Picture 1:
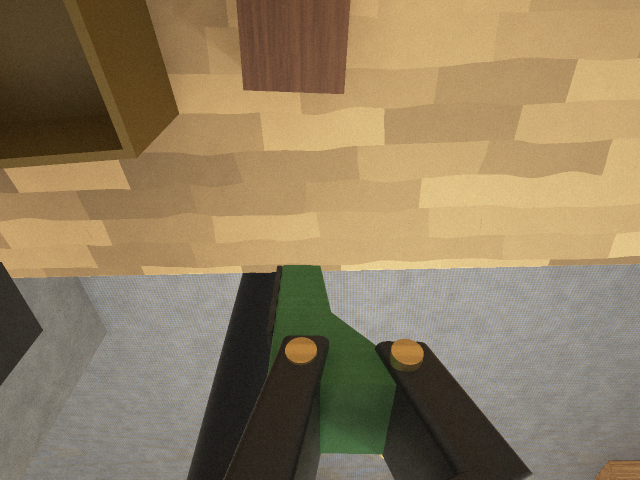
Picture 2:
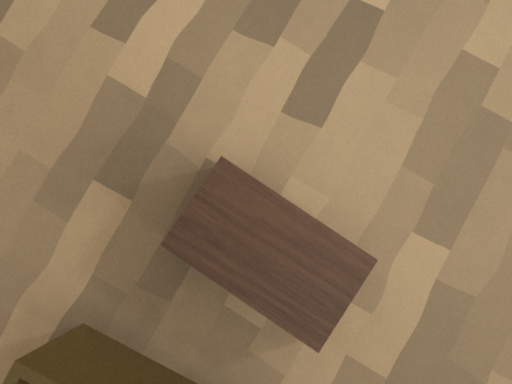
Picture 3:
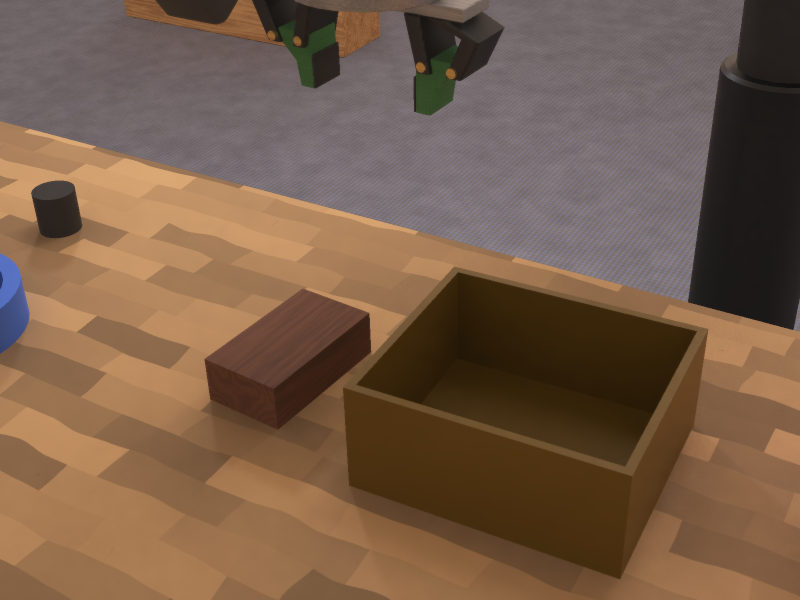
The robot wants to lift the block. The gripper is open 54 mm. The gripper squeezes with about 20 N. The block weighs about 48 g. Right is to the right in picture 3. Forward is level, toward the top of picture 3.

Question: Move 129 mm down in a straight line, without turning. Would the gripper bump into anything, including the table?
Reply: Yes
